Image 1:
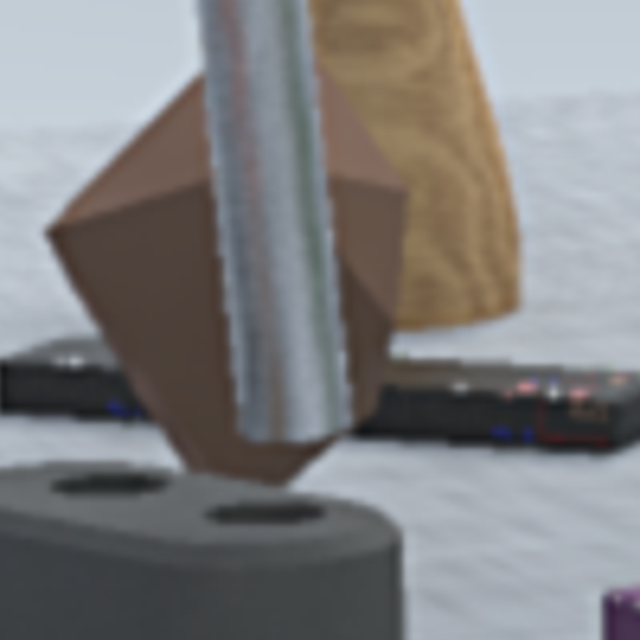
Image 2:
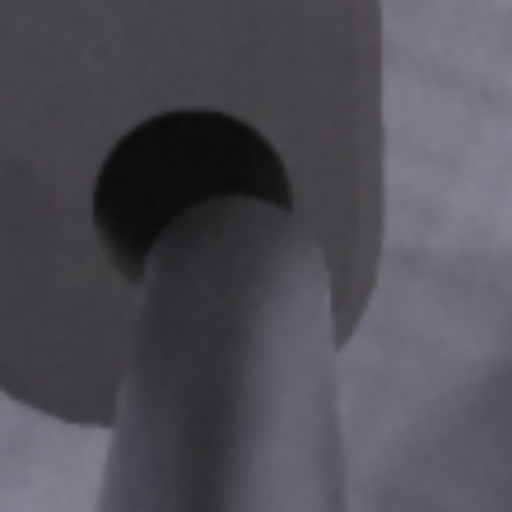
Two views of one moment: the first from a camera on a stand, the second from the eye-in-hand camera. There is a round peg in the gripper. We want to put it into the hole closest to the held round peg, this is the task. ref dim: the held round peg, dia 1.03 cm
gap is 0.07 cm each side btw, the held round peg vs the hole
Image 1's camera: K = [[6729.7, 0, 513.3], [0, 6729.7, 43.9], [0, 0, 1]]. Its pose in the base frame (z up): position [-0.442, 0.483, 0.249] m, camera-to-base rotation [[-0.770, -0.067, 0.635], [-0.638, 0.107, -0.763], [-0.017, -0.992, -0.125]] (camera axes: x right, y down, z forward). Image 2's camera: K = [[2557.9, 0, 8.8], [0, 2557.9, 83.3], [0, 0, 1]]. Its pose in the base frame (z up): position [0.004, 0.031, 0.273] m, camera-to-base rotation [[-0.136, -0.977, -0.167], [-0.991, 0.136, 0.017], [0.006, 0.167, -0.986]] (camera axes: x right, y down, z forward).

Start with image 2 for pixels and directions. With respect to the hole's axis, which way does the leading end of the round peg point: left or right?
Right

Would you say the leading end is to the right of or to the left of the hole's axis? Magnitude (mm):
1.8 mm right

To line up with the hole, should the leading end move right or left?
Left

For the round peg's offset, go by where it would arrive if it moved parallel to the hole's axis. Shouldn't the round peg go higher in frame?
Yes

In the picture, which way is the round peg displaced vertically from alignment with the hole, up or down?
Down
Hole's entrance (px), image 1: (265, 513)
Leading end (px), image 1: (296, 427)
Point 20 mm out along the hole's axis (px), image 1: (260, 302)
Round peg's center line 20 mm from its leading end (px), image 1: (274, 218)
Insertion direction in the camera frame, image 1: [0.02, 0.99, 0.13]
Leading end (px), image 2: (235, 286)
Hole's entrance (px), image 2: (192, 207)
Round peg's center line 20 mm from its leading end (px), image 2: (230, 388)
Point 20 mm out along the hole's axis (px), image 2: (223, 292)
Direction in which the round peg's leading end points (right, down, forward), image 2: [0.10, -0.16, 0.98]
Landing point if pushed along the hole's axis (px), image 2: (222, 251)
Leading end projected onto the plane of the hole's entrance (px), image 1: (298, 515)

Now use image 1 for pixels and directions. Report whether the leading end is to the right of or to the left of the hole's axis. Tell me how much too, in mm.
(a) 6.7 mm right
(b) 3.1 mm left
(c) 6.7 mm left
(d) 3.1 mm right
d

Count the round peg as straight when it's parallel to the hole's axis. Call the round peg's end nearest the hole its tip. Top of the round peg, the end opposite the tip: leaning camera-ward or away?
Camera-ward

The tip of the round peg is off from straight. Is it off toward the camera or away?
away
